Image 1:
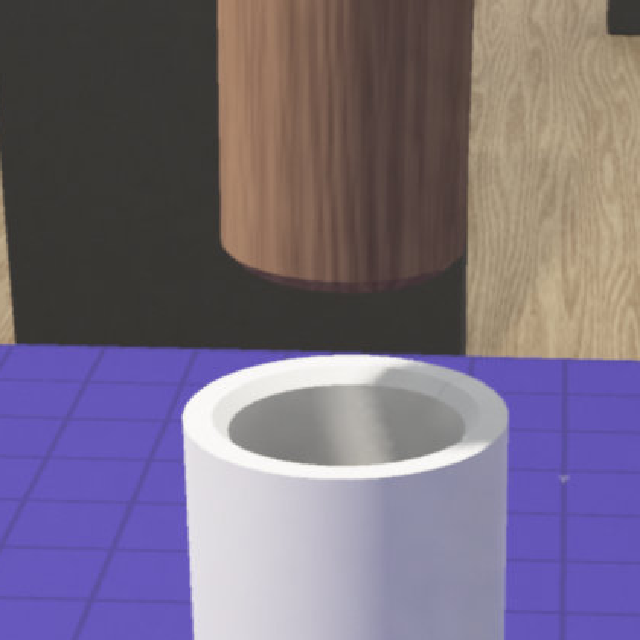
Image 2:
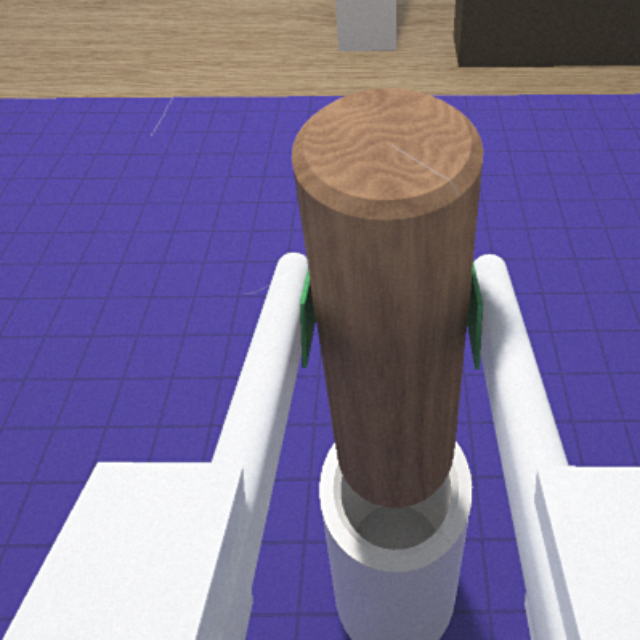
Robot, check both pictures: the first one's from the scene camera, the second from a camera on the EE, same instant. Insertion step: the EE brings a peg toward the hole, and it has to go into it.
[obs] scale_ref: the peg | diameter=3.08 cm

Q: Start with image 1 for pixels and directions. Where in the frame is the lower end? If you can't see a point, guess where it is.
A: [343, 255]
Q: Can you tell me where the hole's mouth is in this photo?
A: [346, 413]
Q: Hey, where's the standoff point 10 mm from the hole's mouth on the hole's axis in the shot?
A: [345, 341]
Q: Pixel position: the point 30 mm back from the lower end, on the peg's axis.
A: [346, 18]
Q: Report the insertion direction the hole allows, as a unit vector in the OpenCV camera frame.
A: [-0.02, 0.90, 0.45]
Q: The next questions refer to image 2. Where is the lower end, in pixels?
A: [395, 446]
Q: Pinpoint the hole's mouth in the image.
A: [395, 483]
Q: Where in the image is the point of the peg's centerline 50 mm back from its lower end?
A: [392, 338]
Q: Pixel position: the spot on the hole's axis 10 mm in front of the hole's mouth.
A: [396, 466]
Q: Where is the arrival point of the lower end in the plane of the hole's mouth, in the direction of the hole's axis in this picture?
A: [395, 483]
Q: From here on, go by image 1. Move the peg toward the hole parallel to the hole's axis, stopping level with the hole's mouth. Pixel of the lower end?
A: [346, 413]
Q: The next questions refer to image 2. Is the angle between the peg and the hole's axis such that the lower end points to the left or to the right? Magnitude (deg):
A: Right, 1 degree
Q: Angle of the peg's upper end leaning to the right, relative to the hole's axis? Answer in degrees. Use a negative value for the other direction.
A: -1
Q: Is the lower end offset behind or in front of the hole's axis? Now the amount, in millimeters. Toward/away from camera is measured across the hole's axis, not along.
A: 0.0 mm
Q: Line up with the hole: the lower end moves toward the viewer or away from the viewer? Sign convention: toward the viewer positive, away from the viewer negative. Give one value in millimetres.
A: 0.0
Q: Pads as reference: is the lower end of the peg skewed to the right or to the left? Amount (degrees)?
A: Right, 1 degree
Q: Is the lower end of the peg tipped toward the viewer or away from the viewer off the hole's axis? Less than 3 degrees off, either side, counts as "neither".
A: neither
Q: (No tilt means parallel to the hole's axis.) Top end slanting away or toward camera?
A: toward
